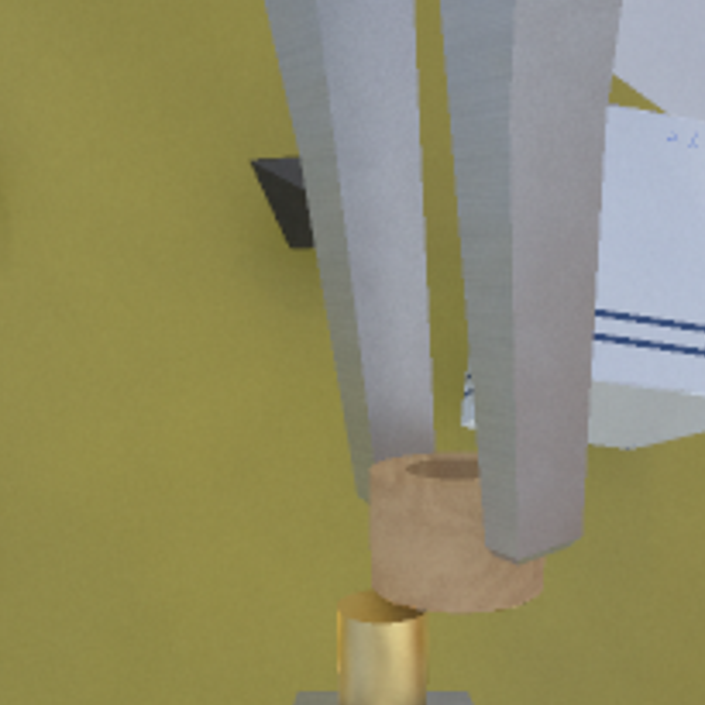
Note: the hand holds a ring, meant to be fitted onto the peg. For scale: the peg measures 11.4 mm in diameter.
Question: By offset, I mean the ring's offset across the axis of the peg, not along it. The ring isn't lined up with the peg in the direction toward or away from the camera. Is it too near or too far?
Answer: Too far

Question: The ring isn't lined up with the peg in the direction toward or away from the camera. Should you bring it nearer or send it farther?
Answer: Nearer

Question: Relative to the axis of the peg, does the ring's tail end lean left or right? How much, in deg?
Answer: 0 deg

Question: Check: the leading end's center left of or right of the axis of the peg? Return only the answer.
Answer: Right

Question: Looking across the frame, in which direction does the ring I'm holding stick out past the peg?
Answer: To the right.

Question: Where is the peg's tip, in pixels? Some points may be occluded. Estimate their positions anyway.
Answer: (382, 605)

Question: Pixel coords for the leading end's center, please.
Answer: (456, 584)

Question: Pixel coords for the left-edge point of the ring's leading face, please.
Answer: (371, 584)

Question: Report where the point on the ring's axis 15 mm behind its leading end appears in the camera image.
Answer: (457, 471)

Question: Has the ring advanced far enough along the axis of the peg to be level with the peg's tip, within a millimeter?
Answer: Yes

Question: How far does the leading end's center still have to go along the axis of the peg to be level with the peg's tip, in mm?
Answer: 1 mm

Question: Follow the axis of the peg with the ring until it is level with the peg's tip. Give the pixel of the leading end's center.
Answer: (456, 588)
